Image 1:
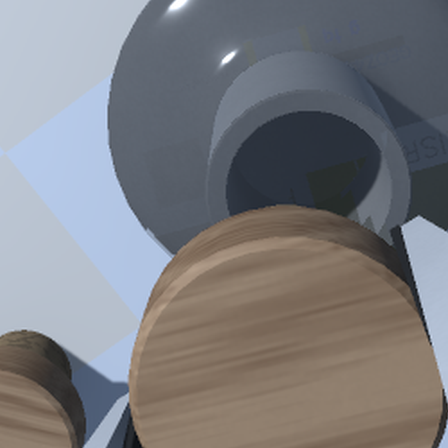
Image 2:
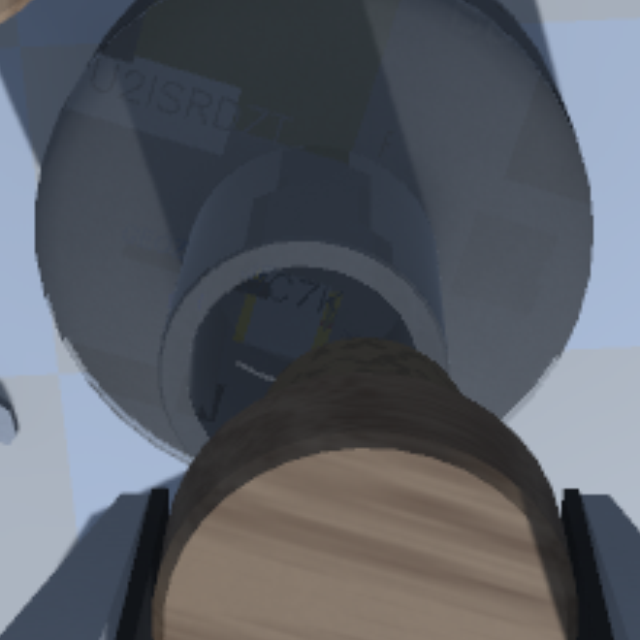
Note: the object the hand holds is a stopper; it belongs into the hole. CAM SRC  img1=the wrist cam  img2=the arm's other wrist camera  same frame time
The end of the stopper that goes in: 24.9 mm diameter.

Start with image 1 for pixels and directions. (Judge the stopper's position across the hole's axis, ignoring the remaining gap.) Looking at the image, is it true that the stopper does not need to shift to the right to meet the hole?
No
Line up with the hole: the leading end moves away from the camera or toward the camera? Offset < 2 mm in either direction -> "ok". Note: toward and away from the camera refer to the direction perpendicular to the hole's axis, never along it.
toward
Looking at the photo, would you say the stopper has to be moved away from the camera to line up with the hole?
No
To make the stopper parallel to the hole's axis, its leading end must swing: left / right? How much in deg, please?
left, 1°
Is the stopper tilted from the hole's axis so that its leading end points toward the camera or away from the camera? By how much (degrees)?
away, 1°
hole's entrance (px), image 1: (308, 191)
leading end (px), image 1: (286, 279)
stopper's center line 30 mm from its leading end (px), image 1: (287, 365)
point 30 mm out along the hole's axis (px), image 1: (318, 252)
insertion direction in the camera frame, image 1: [0.04, -0.22, 0.97]
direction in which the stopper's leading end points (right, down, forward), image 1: [0.06, -0.21, 0.98]
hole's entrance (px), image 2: (303, 377)
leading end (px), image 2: (363, 437)
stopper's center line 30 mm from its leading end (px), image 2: (365, 583)
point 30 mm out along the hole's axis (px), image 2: (294, 491)
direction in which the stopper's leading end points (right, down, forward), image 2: [-0.03, -0.39, 0.92]
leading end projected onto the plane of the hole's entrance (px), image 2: (364, 353)
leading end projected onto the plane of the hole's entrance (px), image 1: (282, 228)
